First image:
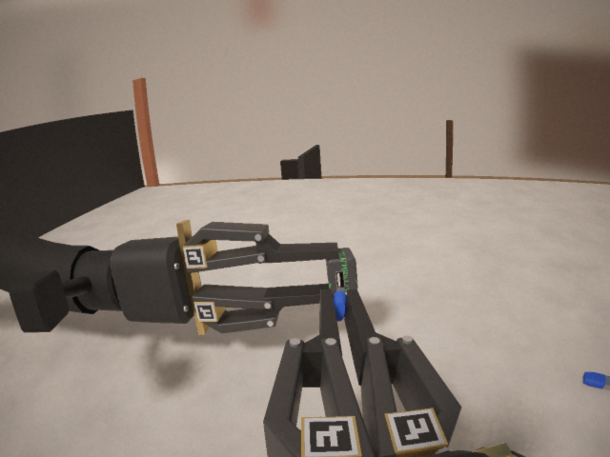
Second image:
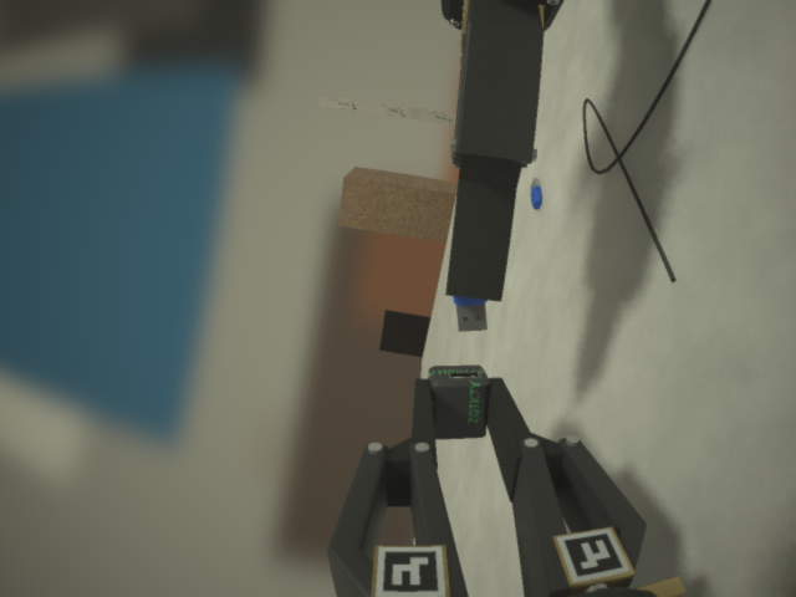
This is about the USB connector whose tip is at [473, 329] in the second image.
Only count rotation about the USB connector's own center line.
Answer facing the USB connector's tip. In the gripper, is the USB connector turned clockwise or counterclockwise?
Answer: counterclockwise
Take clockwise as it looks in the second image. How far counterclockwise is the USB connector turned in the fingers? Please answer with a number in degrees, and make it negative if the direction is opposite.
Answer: -5.3
